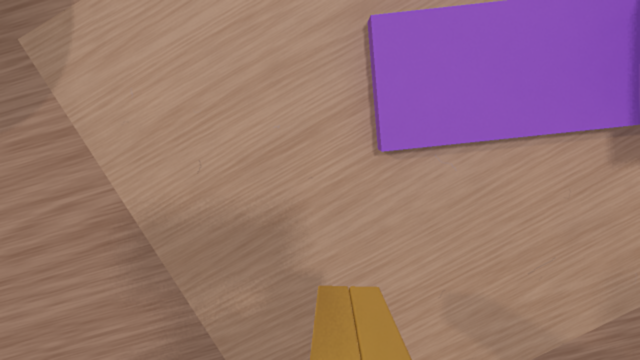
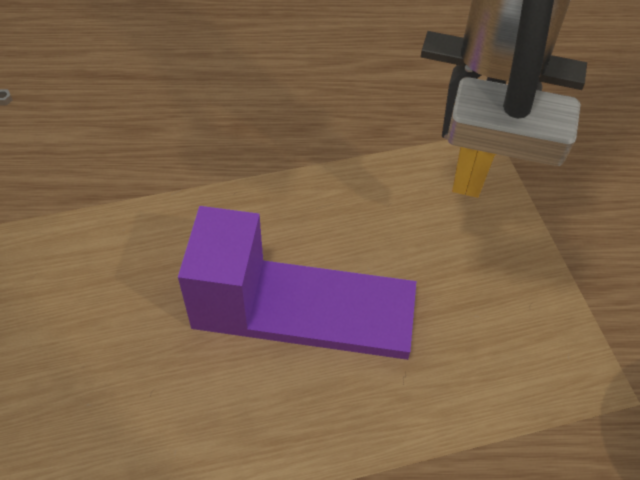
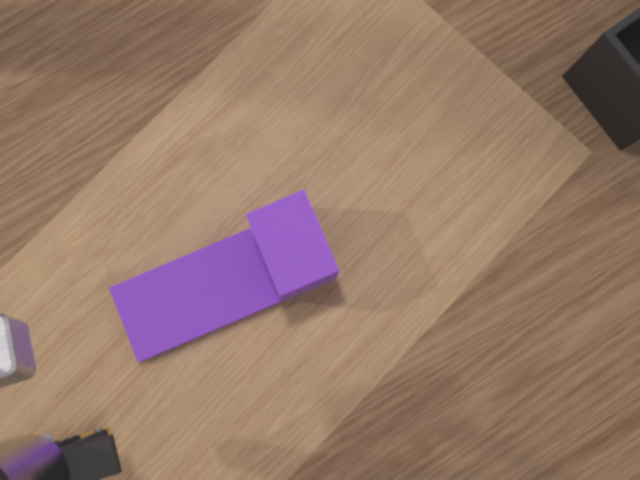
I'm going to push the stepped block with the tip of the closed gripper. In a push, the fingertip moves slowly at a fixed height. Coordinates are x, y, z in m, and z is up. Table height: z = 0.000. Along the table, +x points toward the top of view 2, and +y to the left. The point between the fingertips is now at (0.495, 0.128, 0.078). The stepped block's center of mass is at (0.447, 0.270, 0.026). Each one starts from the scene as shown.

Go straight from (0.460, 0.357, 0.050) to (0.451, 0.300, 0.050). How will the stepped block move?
It slides along with almost no turn.

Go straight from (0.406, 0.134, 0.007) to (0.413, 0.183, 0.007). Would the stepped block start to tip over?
No.

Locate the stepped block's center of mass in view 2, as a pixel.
(259, 284)
